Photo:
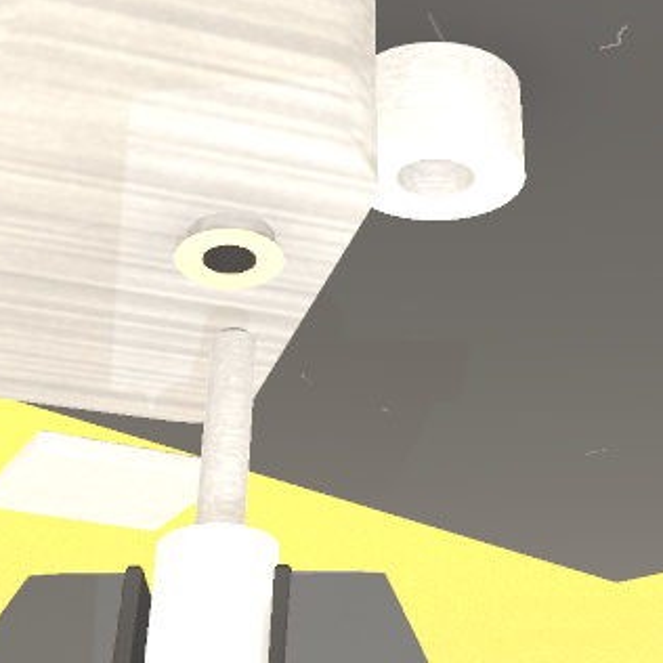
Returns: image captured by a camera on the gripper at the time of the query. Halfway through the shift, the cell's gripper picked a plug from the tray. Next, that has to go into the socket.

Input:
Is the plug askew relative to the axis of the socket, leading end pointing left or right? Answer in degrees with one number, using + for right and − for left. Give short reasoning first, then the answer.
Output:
Leading end at (234, 335)
20 mm back along its center line: (216, 575)
If it were straight, that would be at (216, 575)
The difference has a component of 0.0 px right
At about 12.95 px/mm, that's 0.0 / 12.95 = 0.0 mm
Its rear end leans asin(0.0 / 20) = 0° that way
=> 0
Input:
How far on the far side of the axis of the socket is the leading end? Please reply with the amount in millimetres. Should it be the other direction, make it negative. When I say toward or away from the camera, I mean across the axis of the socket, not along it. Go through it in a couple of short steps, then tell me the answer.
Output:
Leading end at (234, 335), socket at (229, 259)
Gap along the axis ≈ 2.4 mm
Pushed straight in, it lands at (236, 310)
Its miss has a component of 51.0 px to the far side
Scale that way ≈ 5.97 px/mm
Offset = 51.0 / 5.97 = 8.5 mm
=> 8.5
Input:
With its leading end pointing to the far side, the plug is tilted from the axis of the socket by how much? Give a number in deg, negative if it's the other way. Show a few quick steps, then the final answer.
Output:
Leading end at (234, 335)
20 mm back along its center line: (216, 575)
If it were straight, that would be at (216, 575)
The difference has a component of 0.0 px to the near side
At about 4.84 px/mm, that's 0.0 / 4.84 = 0.0 mm
Its rear end leans asin(0.0 / 20) = 0° that way
=> 0
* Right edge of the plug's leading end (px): (249, 335)
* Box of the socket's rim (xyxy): [202, 244, 256, 274]
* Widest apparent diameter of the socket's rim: 55 px
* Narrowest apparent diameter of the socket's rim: 30 px
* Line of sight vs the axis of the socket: 59 deg
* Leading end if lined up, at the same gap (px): (227, 284)
